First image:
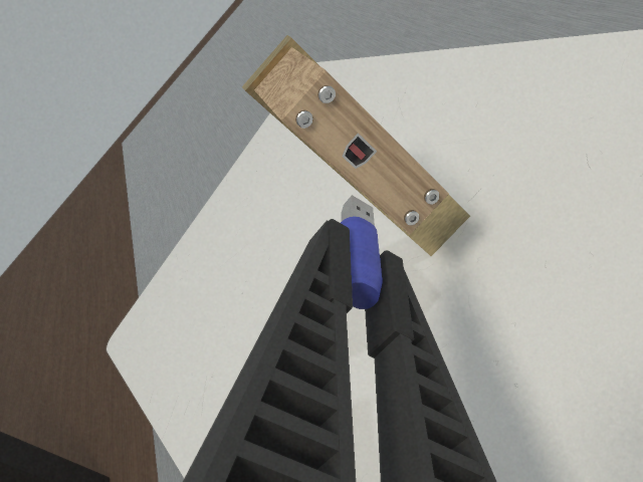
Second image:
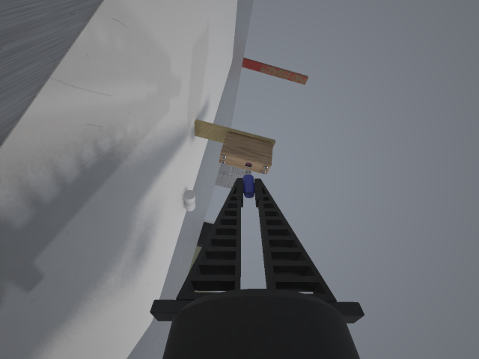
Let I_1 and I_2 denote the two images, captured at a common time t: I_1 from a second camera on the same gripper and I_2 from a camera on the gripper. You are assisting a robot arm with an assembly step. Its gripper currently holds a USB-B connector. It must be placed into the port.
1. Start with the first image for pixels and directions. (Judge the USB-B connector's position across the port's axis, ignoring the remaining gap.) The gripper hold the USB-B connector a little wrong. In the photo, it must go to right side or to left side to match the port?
Right side
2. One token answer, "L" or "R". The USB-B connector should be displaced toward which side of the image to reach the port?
R
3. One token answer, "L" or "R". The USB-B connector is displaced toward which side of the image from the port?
L
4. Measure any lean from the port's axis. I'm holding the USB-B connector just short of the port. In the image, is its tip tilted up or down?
Up
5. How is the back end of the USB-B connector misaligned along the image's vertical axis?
Tilted down
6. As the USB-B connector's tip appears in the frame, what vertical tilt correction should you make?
Tip tilted down
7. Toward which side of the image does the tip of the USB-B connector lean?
Right
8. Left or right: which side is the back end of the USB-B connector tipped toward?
Left
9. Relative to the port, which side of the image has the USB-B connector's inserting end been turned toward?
Right
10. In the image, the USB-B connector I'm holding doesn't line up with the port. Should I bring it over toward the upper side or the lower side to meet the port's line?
upper
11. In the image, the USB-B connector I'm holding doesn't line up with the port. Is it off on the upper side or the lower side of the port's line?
lower
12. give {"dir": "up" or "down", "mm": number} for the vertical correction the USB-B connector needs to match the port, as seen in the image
{"dir": "up", "mm": 10.1}
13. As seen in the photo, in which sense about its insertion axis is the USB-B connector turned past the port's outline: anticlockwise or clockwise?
anticlockwise
